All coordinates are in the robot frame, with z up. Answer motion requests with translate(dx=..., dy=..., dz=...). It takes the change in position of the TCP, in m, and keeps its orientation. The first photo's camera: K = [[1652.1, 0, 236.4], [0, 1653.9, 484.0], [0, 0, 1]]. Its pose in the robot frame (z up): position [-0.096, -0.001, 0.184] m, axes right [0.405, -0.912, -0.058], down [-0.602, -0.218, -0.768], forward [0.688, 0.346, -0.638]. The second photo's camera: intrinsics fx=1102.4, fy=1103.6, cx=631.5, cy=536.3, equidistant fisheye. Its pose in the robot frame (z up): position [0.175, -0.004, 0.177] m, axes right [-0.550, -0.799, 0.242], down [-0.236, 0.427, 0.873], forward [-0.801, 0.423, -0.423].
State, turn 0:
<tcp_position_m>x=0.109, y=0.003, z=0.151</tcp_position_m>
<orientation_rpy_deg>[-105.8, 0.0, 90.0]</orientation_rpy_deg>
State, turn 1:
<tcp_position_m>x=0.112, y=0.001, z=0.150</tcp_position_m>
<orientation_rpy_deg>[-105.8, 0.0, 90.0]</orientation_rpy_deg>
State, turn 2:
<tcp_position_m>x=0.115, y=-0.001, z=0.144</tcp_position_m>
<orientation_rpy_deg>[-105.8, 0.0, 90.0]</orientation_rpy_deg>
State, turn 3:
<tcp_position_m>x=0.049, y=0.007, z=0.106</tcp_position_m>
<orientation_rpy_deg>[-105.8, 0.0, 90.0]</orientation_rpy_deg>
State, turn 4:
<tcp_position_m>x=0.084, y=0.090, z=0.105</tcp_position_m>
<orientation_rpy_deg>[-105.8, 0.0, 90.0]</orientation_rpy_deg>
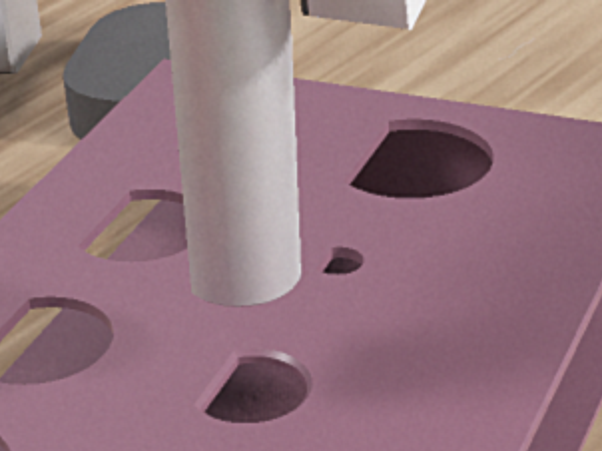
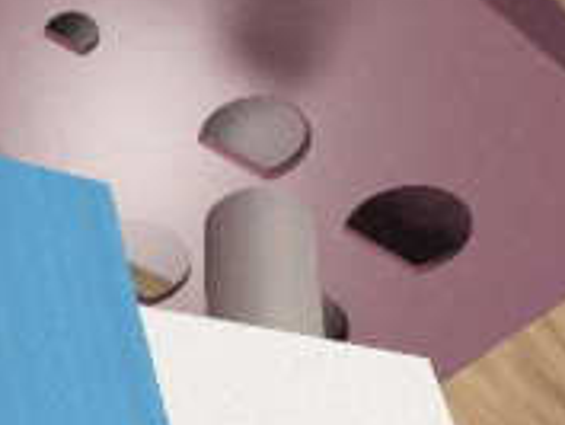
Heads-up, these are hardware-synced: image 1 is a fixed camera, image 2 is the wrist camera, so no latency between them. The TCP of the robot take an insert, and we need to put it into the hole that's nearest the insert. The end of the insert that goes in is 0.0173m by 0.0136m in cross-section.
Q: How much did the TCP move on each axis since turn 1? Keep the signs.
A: x=-0.028, y=0.089, z=-0.045

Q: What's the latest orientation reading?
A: [-105.8, 0.0, 90.0]

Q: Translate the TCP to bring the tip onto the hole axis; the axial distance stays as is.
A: translate(dx=0.000, dy=0.000, dz=0.000)

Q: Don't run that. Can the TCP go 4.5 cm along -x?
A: translate(dx=-0.045, dy=0.000, dz=0.000)
